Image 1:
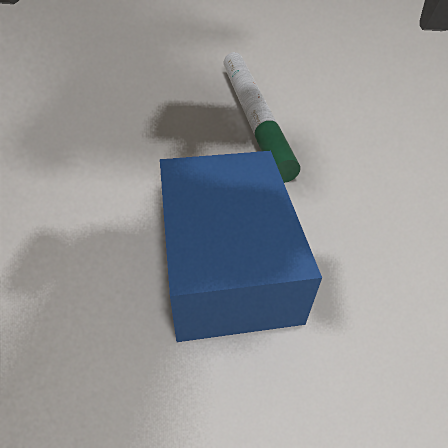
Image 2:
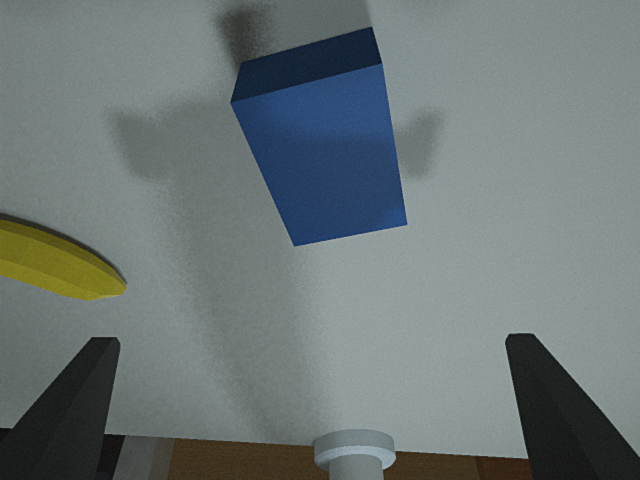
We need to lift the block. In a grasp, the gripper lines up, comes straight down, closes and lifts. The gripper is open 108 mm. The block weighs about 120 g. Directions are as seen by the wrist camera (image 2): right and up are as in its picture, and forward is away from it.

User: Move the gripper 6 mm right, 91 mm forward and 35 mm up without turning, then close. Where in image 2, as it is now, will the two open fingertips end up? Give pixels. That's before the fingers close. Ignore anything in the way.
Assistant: [218, 225] and [437, 224]

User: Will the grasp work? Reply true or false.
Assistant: false

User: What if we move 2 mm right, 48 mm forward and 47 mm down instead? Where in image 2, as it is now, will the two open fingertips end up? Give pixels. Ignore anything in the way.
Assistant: [182, 432] and [458, 428]

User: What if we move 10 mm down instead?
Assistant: [118, 375] and [506, 371]

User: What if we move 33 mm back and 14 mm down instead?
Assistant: [38, 448] and [578, 441]
